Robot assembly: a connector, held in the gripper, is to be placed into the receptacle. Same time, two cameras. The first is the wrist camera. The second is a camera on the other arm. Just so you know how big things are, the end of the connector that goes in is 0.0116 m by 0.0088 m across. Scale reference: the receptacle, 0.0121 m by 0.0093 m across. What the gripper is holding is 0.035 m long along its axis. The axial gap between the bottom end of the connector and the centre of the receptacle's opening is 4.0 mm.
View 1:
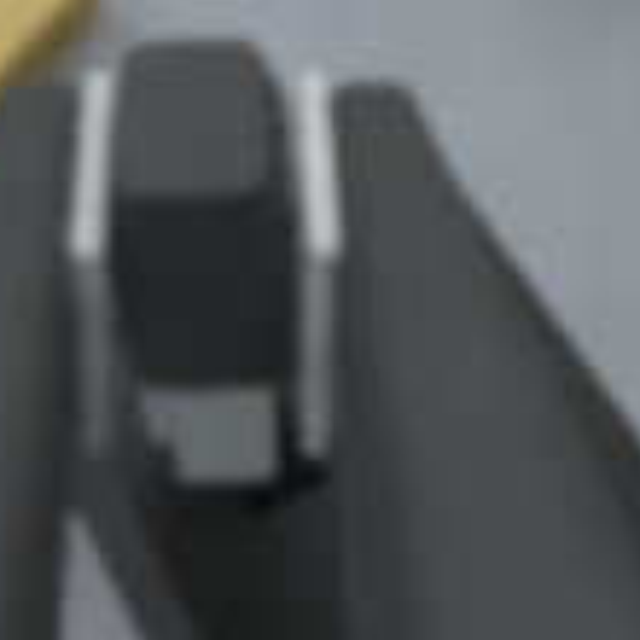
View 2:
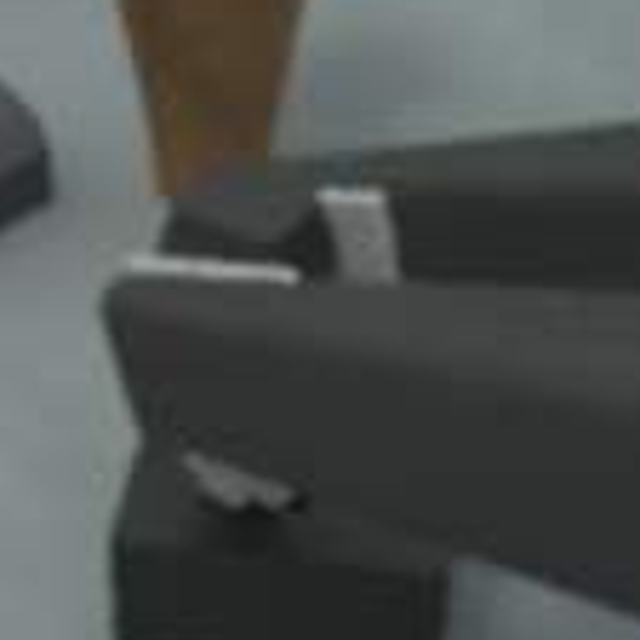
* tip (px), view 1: (226, 409)
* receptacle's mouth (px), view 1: (254, 436)
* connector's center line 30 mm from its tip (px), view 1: (197, 164)
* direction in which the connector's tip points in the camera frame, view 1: [0.06, 0.70, 0.71]
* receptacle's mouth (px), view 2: (258, 486)
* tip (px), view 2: (249, 469)
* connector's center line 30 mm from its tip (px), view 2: (247, 242)
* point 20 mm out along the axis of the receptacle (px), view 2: (260, 332)
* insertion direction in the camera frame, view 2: [0.06, 0.67, 0.74]
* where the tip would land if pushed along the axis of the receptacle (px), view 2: (249, 498)
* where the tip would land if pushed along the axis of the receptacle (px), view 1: (225, 440)
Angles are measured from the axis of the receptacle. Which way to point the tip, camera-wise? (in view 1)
Toward the camera.
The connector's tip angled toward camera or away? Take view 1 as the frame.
away
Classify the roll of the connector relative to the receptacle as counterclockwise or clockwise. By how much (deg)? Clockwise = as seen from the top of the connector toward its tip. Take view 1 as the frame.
clockwise, 26 deg
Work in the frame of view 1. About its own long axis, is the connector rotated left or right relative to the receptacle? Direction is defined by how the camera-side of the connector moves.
left
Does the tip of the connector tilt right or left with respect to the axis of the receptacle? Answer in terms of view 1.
right
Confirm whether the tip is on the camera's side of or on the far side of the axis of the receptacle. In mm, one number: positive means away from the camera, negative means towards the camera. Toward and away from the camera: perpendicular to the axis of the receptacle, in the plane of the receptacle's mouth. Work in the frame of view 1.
-0.5
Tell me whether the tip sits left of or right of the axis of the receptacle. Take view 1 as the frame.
left
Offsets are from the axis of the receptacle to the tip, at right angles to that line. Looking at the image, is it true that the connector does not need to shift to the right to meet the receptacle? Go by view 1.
No
